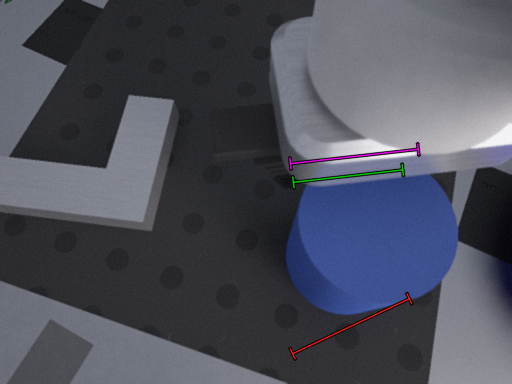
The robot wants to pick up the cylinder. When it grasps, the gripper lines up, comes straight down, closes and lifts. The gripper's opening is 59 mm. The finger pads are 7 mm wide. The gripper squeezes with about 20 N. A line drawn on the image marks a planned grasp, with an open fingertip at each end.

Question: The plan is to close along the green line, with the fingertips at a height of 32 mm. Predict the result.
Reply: It slips out as the fingers close.
